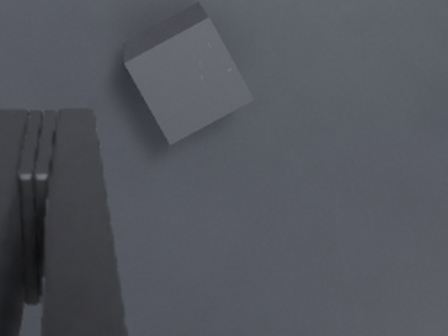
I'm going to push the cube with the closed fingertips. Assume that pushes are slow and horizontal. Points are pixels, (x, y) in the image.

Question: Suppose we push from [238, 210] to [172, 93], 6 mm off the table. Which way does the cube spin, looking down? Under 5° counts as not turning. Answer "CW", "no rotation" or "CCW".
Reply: CW
